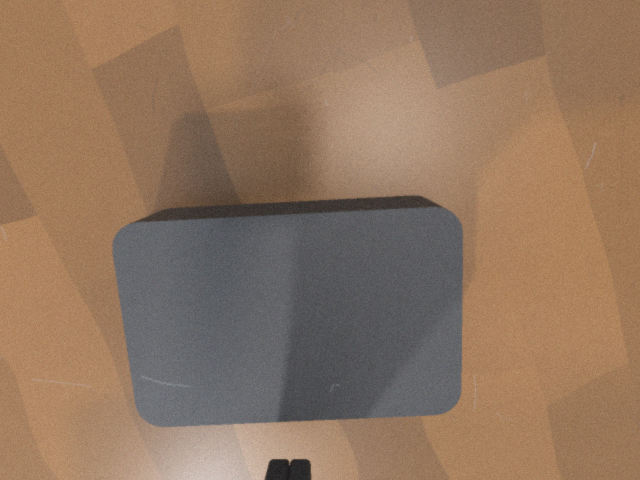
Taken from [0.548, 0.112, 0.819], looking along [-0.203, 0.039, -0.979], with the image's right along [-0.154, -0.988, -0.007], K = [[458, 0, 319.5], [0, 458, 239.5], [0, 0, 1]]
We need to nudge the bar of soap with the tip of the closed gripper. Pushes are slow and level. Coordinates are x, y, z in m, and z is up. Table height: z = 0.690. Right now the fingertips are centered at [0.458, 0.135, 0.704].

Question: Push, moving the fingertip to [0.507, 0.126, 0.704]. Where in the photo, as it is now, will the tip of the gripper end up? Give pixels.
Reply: [294, 307]

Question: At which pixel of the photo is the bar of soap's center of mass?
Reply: [295, 305]

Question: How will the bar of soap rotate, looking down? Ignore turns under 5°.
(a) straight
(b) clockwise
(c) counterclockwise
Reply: a
